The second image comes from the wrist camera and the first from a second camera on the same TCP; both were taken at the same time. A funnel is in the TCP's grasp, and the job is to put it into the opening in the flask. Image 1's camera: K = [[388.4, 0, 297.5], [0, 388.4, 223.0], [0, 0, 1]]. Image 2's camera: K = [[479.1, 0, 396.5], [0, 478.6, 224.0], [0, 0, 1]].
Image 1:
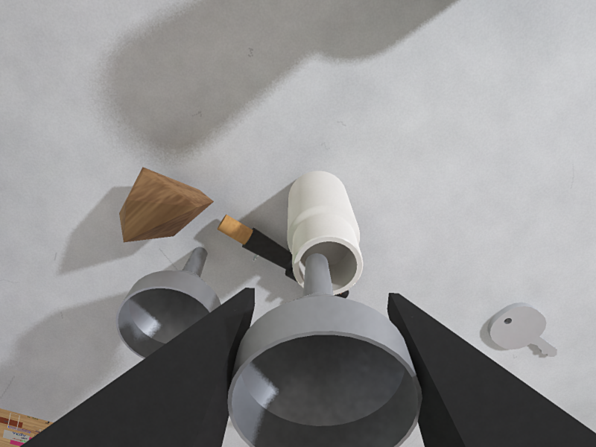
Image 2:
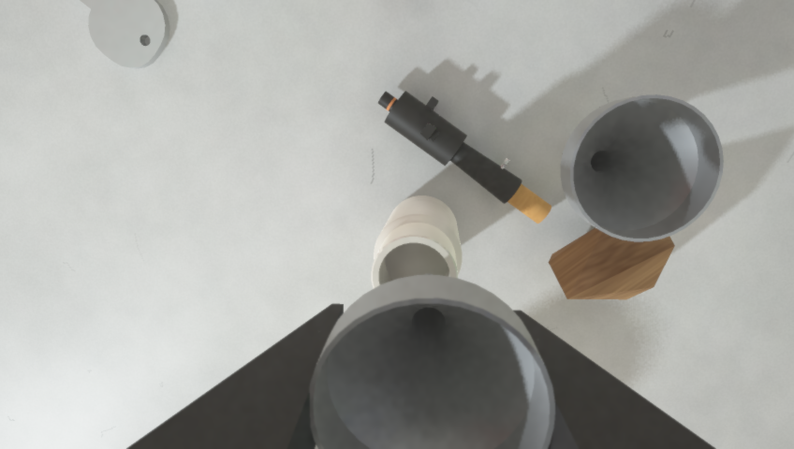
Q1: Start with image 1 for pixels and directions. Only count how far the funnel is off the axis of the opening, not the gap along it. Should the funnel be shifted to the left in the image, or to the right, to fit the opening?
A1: It should be shifted to the right.
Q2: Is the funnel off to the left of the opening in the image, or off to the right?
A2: It's off to the left.
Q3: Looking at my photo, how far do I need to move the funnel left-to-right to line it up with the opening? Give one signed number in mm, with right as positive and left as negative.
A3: +3.4 mm
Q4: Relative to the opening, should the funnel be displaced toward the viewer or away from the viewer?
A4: Away from the viewer
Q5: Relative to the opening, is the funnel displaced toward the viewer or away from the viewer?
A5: Toward the viewer
